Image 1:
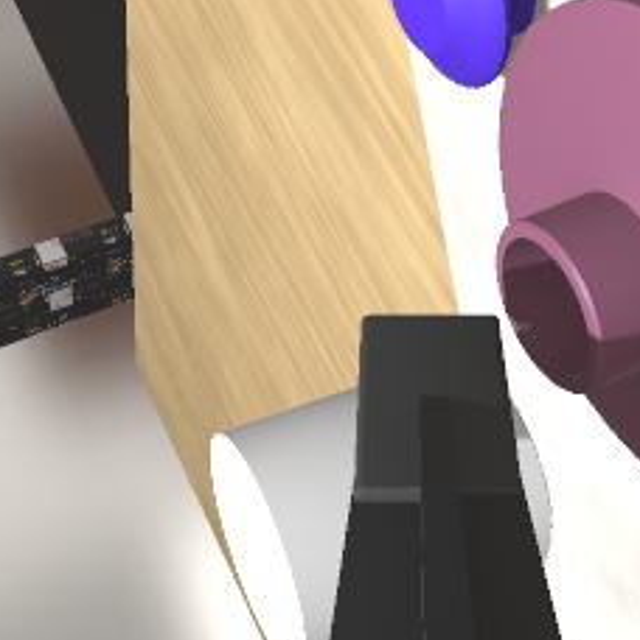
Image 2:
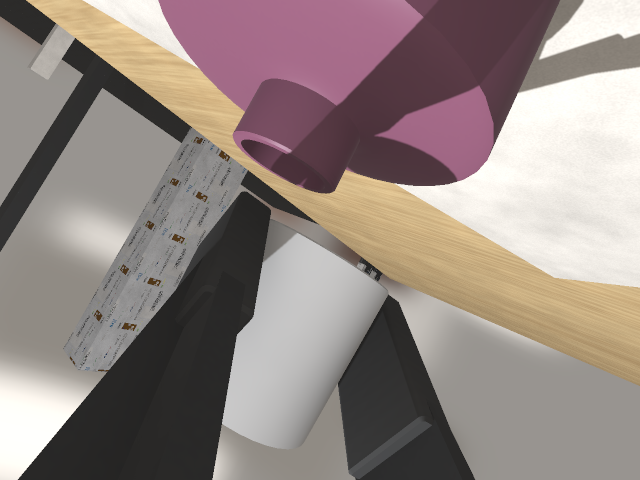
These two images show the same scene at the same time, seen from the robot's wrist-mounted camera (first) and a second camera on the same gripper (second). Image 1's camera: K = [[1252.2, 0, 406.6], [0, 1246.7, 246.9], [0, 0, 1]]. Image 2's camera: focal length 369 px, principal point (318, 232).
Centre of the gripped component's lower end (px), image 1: (490, 461)
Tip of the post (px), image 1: (544, 309)
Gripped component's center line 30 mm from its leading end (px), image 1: (269, 546)
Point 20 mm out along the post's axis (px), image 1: (405, 368)
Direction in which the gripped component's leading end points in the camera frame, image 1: [0.89, -0.27, 0.38]
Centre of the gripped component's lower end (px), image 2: (326, 255)
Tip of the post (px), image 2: (283, 166)
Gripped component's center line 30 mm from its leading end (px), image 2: (246, 388)
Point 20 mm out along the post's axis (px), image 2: (236, 253)
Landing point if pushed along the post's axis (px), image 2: (353, 202)
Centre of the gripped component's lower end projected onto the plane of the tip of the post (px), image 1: (571, 423)
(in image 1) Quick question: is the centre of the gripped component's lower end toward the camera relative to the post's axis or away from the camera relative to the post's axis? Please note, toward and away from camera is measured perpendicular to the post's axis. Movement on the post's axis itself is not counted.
Away
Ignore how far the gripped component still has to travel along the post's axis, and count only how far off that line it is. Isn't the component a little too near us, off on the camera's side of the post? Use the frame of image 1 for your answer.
No
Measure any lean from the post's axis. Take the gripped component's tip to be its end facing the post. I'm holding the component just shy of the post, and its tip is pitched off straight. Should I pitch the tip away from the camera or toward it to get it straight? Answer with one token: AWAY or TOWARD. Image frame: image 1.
TOWARD
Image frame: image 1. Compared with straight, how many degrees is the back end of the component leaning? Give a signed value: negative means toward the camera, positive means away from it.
-2°
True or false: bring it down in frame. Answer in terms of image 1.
False
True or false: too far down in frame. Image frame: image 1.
True
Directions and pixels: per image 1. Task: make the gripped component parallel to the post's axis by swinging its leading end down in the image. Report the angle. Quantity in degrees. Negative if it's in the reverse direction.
-4
